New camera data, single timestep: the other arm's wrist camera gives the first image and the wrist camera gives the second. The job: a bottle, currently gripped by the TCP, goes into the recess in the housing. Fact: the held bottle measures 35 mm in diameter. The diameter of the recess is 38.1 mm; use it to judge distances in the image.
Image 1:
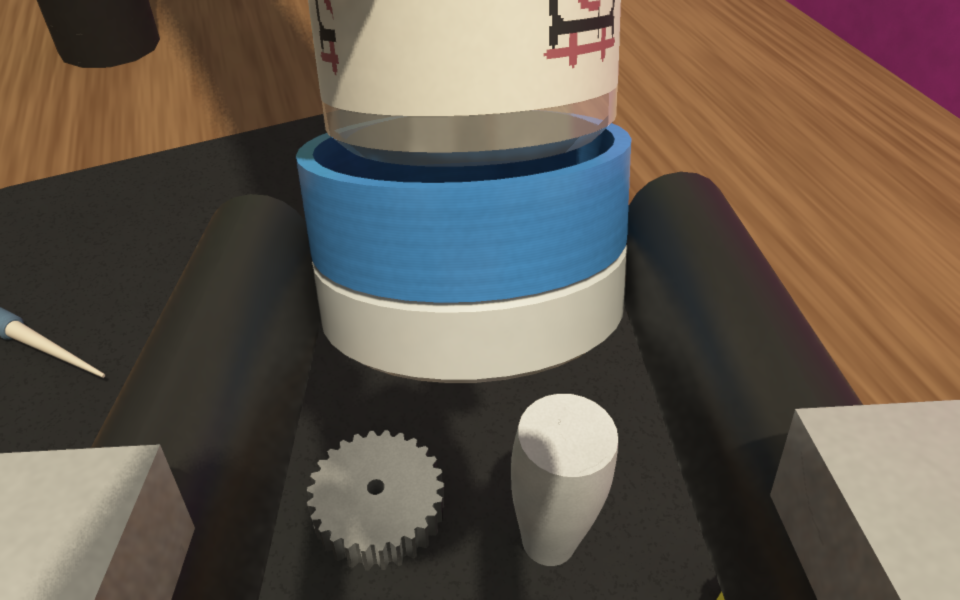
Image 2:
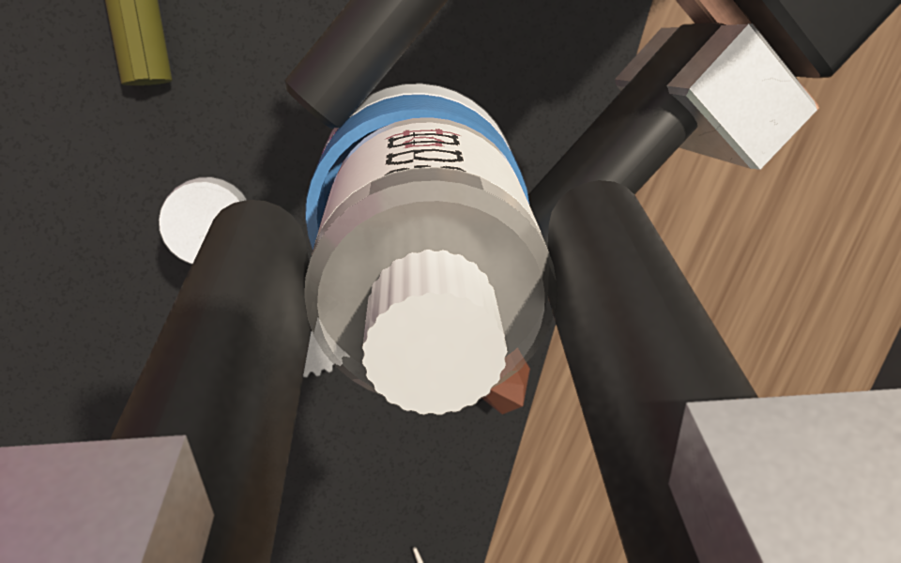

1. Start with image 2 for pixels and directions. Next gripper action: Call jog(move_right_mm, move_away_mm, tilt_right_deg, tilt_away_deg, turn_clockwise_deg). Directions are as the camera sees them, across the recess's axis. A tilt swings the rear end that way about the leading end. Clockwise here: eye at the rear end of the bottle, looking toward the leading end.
jog(-1.5, 3.0, 0, 0, 0)
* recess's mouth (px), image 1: (463, 140)
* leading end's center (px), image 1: (471, 133)
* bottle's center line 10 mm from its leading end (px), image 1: (467, 48)
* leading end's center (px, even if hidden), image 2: (426, 209)
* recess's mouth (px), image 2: (418, 221)
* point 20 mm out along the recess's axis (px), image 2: (420, 267)
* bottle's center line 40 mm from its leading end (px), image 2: (432, 317)
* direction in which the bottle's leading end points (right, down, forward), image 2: [-0.05, -0.45, 0.89]
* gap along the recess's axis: 1.6 mm
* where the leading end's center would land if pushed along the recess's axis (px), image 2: (426, 206)
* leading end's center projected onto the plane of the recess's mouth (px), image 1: (472, 146)
